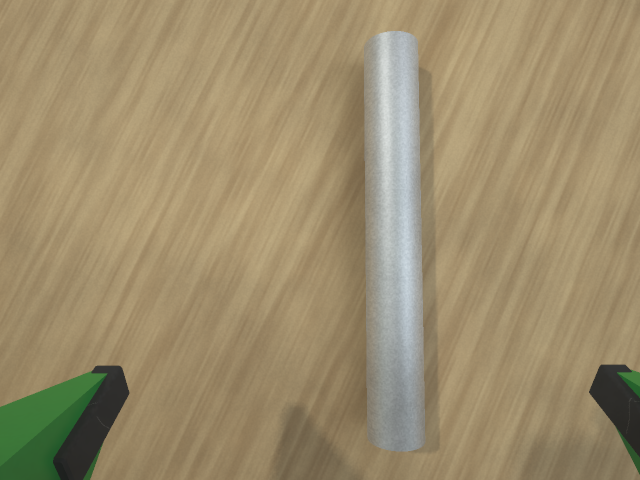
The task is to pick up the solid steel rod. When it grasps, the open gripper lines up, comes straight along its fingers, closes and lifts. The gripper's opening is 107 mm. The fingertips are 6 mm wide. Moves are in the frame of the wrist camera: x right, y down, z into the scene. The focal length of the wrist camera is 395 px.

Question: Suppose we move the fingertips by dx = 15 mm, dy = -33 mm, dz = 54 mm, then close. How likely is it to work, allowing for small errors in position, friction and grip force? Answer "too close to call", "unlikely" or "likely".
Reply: likely

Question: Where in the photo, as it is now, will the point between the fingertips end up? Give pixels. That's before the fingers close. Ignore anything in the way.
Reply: (386, 235)

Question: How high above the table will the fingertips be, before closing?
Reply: 8 mm
